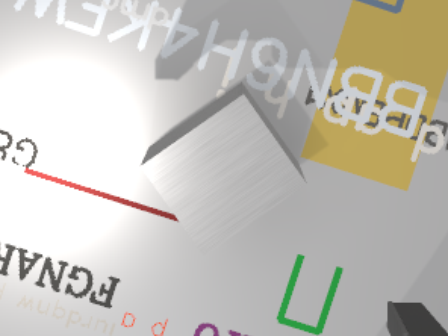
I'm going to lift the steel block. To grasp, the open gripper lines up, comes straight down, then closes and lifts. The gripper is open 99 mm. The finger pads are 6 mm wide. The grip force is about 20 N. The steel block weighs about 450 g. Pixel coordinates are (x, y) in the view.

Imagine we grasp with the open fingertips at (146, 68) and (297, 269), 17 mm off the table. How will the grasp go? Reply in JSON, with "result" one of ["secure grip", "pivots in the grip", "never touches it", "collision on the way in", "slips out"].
{"result": "secure grip"}
